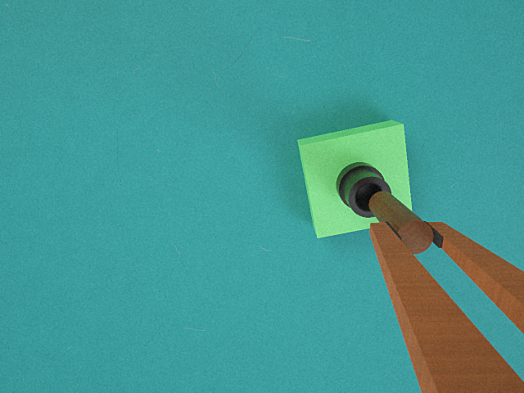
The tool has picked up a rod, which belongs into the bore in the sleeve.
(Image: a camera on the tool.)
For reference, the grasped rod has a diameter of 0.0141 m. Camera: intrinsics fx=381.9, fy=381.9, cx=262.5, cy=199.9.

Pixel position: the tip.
[382, 204]

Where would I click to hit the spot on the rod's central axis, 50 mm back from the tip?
[411, 234]

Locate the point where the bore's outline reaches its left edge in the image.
[356, 197]

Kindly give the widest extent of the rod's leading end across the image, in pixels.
27 px

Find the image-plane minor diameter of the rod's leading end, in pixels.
25 px

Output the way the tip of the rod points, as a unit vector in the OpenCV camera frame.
[0.06, -0.23, 0.97]

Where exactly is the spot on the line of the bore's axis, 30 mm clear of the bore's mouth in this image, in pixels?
[386, 216]

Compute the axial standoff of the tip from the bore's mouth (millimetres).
11.8 mm

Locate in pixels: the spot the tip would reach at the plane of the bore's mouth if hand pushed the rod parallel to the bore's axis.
[376, 197]

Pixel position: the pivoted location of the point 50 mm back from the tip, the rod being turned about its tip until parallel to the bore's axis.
[418, 243]

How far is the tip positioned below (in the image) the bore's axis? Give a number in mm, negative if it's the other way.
0.0

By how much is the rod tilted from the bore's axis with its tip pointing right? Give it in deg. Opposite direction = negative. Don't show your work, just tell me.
+3

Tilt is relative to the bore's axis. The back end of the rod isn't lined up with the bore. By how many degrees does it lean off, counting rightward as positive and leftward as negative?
-3°

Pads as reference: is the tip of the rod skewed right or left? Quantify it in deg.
Right, 4°

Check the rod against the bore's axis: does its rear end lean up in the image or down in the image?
Up

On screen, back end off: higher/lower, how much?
Higher, 4°

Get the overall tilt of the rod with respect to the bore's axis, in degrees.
6°
